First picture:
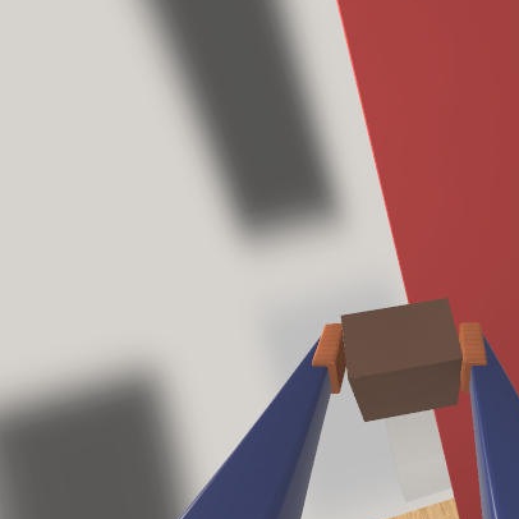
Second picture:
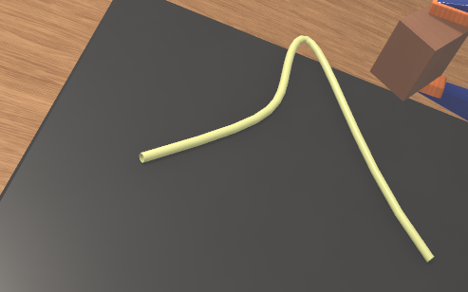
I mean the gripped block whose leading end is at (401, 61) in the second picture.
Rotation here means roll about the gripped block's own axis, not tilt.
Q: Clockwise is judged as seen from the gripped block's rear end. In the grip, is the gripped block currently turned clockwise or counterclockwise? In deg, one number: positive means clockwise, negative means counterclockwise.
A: -11
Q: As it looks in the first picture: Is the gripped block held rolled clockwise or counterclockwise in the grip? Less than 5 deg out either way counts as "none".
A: Counterclockwise
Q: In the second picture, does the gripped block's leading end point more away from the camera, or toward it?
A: Toward
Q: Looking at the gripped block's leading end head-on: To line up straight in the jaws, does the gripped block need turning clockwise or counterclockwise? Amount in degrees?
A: 11 deg counterclockwise
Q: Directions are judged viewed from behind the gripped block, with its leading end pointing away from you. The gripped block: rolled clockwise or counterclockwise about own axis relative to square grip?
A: Counterclockwise
